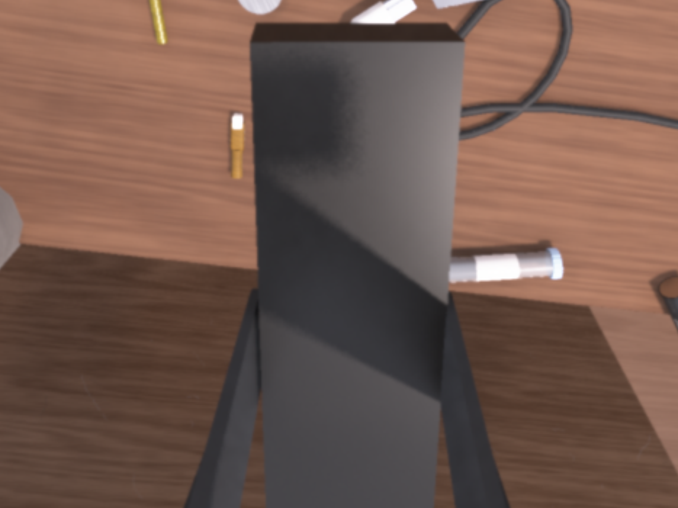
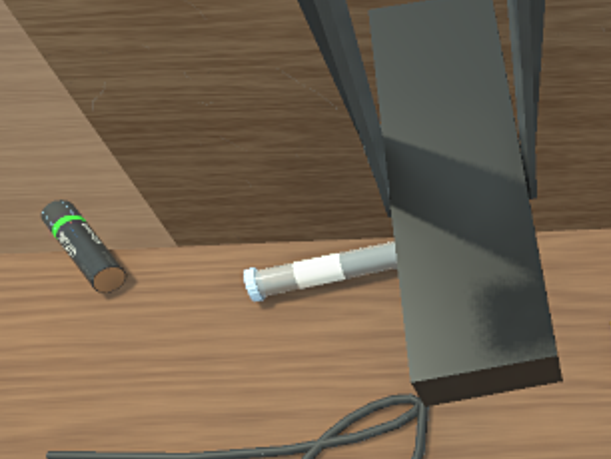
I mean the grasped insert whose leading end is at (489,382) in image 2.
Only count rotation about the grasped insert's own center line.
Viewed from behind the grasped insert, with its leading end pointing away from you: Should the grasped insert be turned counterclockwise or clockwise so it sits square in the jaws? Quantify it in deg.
counterclockwise, 4.4 degrees
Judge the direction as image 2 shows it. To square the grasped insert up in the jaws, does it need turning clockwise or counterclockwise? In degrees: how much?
clockwise, 4.4 degrees
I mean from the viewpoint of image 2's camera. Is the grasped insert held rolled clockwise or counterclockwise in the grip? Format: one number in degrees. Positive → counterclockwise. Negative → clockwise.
4.4
